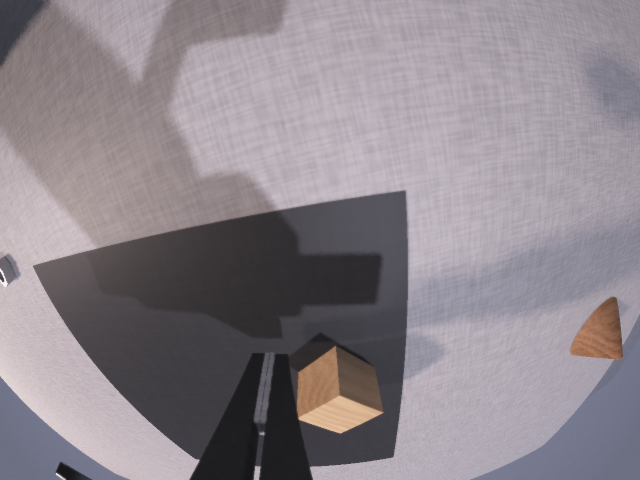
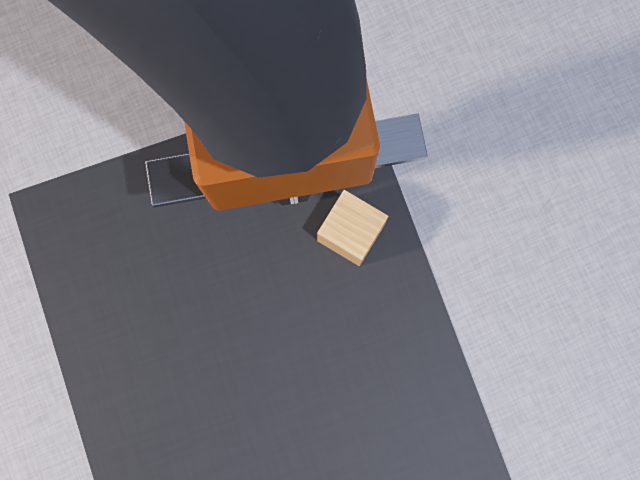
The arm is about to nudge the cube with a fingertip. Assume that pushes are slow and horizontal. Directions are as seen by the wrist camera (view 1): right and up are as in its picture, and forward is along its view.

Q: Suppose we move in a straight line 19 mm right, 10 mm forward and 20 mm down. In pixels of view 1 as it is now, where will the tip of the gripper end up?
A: [316, 388]

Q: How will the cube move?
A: It slides, and turns counterclockwise by about 10° (seen from above).
